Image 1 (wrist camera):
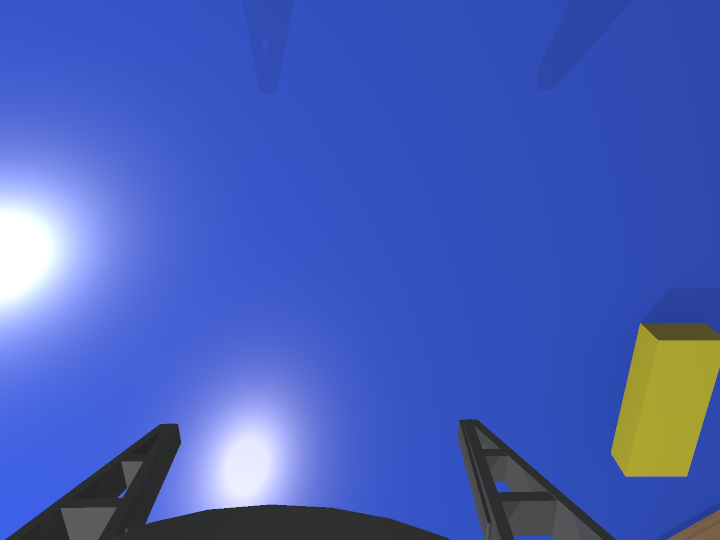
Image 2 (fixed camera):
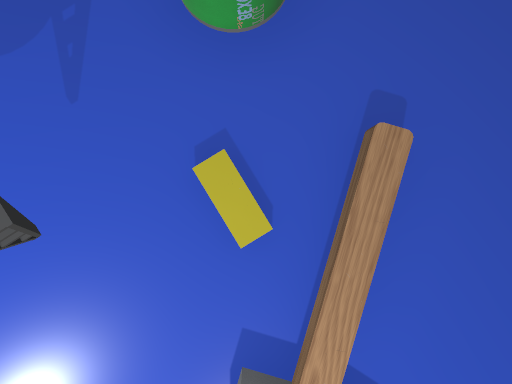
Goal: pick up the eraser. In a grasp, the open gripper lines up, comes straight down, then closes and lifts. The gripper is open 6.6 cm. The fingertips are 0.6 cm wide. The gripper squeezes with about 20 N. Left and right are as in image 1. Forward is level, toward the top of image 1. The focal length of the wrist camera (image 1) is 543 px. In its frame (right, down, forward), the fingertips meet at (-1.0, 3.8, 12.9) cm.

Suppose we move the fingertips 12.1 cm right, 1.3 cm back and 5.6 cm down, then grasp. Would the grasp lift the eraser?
Yes
